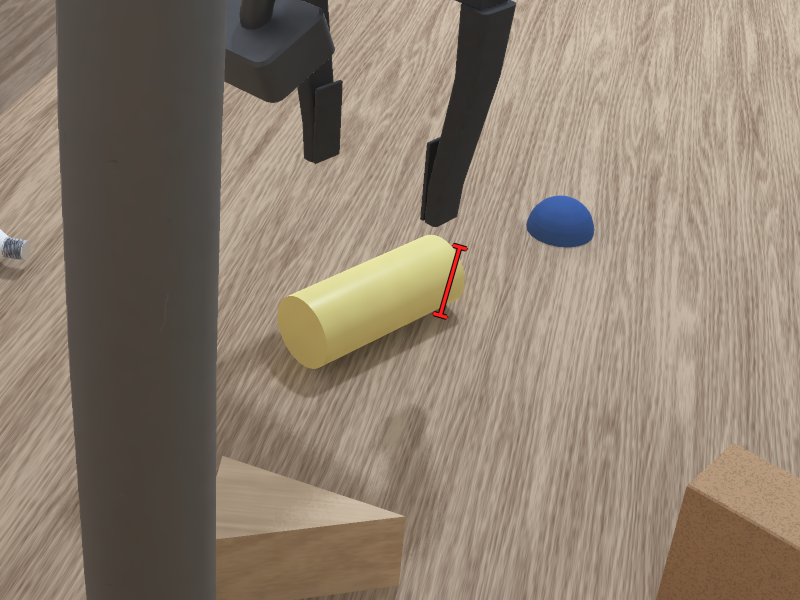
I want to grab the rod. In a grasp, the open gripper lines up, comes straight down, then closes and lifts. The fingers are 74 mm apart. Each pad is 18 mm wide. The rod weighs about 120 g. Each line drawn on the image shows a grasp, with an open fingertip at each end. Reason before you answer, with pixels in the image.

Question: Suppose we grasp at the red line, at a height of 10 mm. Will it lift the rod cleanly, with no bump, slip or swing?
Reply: Open fingertips: (440, 315) and (459, 247)
Way in: a finger hits the rod at (427, 280).
Answer: No
